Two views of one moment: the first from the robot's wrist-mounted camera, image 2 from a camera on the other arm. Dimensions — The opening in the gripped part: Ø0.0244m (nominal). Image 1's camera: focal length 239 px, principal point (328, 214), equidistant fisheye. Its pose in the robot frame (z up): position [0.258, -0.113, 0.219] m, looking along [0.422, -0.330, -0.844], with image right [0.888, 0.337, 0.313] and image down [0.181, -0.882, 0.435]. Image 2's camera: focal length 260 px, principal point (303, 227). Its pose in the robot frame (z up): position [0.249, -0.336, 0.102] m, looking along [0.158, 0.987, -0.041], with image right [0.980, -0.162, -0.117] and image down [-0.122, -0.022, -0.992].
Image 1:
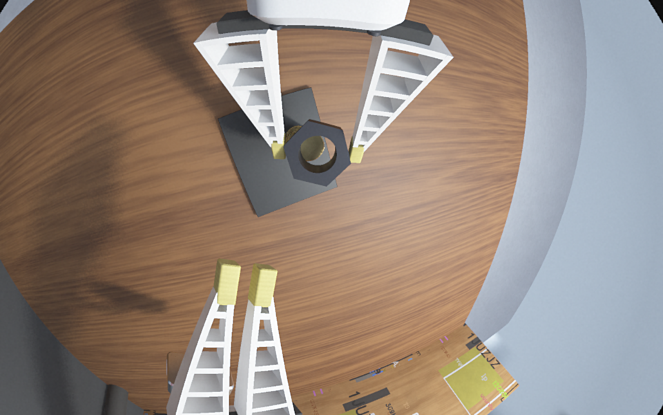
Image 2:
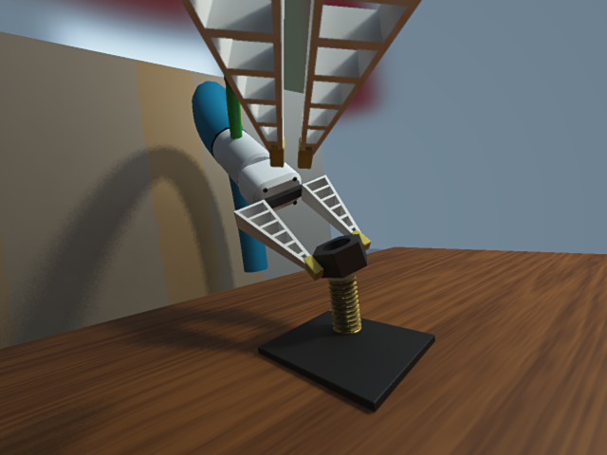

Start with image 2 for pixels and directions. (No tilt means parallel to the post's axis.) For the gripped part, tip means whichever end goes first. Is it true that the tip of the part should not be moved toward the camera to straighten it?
No
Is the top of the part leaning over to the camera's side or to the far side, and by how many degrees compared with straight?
To the camera's side, 10 degrees.
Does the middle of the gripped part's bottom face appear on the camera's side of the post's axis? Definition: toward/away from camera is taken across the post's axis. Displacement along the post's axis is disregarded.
no
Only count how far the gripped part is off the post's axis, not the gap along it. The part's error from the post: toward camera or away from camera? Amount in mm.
Away from camera, 2.1 mm.
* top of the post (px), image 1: (309, 146)
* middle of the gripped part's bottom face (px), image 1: (317, 148)
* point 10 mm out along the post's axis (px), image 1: (312, 149)
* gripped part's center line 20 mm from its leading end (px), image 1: (317, 154)
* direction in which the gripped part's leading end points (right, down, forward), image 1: [-0.03, -0.45, 0.89]
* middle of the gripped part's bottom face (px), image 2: (344, 266)
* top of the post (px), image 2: (341, 277)
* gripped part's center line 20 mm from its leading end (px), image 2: (336, 244)
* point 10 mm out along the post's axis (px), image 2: (340, 265)
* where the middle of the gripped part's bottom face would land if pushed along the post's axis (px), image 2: (345, 276)
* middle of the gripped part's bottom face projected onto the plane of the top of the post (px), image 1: (314, 146)
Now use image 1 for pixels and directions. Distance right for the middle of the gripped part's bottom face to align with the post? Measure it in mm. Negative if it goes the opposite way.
-4.0
